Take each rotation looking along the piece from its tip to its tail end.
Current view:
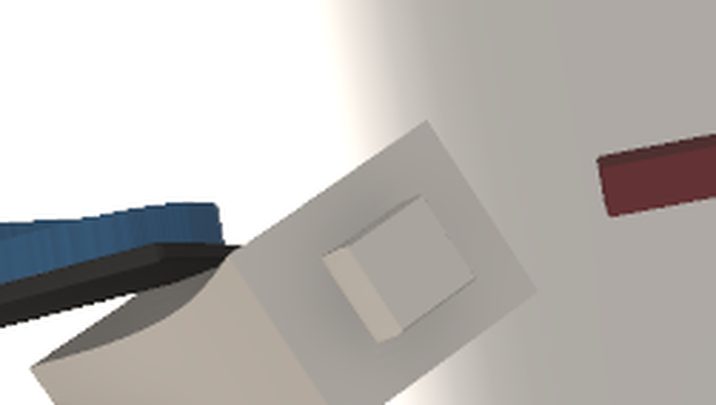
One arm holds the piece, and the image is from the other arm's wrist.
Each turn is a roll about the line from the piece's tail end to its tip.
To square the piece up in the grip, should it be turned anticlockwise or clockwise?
Clockwise

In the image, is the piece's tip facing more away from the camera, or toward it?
Toward

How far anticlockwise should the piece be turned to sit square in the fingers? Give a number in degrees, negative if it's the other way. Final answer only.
-25
